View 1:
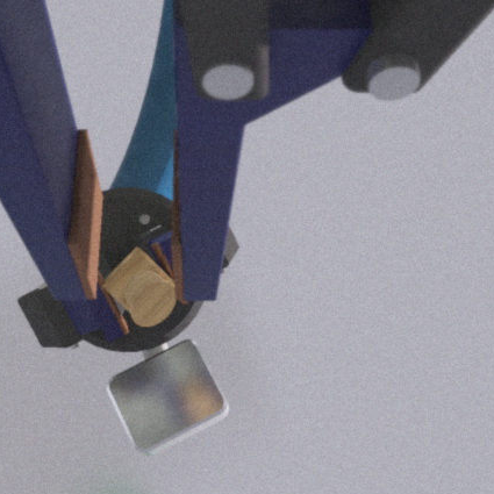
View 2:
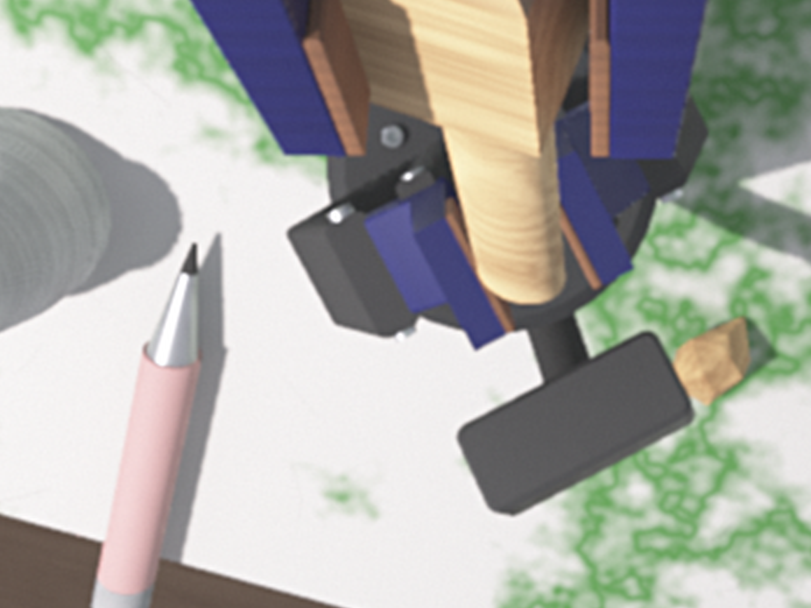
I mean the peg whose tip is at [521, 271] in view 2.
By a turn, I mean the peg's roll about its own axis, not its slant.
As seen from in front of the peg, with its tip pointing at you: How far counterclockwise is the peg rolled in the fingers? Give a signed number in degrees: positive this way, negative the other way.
19
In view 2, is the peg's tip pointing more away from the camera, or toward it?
away
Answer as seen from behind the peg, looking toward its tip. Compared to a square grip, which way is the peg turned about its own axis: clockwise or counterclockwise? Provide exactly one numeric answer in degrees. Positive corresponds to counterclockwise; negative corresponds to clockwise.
-19
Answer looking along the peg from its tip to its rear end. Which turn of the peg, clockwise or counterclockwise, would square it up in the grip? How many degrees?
19 degrees clockwise
